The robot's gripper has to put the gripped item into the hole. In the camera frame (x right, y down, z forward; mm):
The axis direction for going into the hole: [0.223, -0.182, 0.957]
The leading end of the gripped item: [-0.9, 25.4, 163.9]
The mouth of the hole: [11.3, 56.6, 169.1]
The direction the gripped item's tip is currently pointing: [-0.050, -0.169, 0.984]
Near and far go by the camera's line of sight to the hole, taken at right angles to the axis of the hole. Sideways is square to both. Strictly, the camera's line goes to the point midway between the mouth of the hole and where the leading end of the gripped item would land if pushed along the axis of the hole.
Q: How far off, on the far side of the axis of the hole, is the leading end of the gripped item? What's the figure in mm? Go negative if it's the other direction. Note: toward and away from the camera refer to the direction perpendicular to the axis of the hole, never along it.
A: -24.5

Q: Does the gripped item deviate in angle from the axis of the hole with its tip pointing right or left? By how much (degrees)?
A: left, 14°

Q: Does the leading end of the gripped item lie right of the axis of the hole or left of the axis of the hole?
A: left

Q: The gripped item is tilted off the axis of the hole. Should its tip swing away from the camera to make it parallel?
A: no
